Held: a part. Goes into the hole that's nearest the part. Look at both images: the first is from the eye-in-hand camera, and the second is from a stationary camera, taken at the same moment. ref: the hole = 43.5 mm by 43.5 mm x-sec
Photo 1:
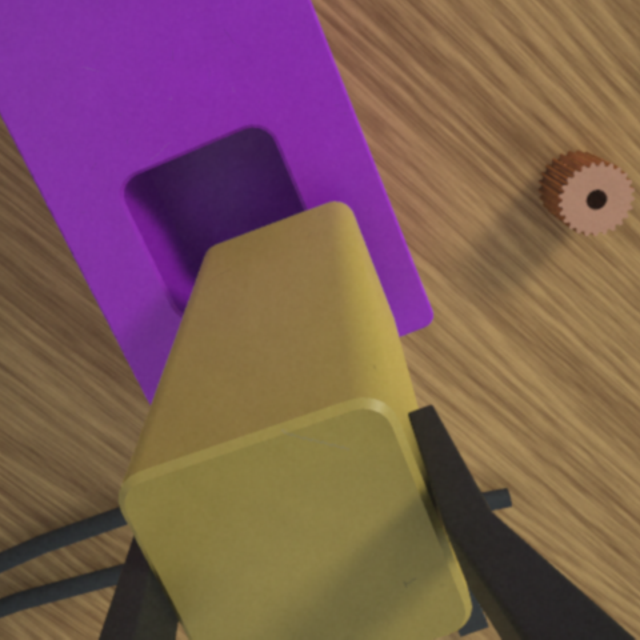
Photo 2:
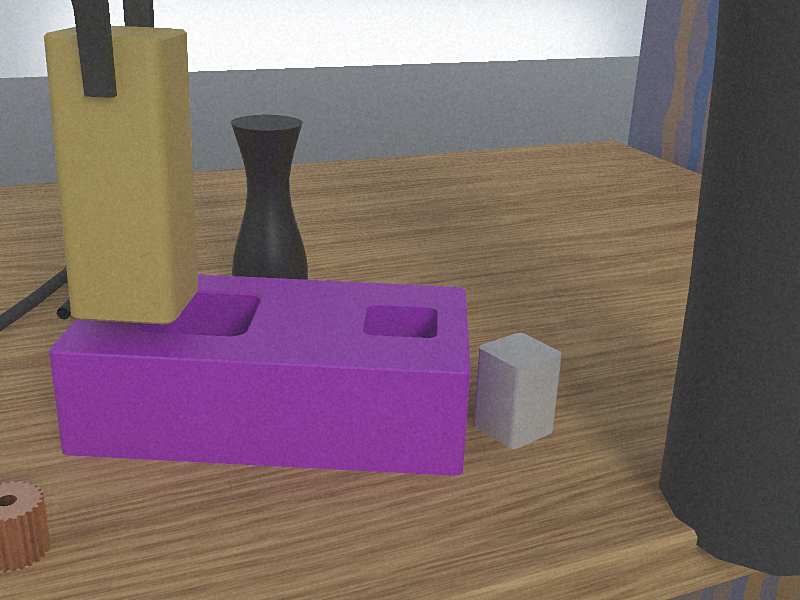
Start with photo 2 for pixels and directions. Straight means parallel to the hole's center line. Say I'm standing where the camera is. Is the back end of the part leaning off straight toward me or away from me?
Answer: Away
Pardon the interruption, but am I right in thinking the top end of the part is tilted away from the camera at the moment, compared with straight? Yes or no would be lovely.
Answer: Yes
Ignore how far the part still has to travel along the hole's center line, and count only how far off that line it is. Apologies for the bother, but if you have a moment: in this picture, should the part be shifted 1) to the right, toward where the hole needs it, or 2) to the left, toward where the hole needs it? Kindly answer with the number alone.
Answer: 1
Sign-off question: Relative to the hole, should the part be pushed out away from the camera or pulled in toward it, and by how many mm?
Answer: Out away from the camera, 6 mm
